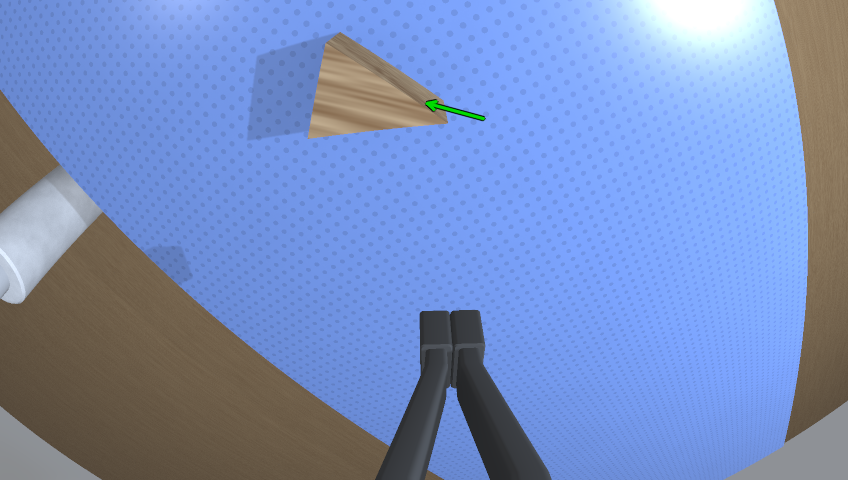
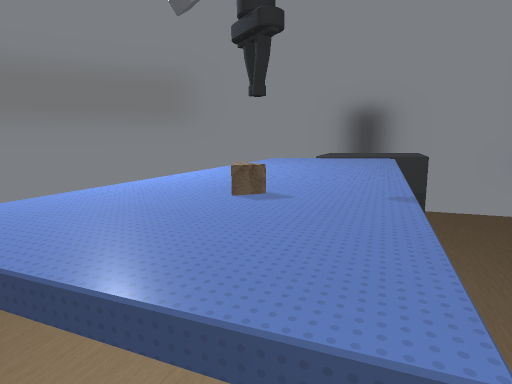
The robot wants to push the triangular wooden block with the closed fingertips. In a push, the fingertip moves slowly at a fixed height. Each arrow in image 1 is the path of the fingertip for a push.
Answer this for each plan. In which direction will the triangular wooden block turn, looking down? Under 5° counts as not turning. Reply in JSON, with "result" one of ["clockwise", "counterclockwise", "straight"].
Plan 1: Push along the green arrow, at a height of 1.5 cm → {"result": "straight"}
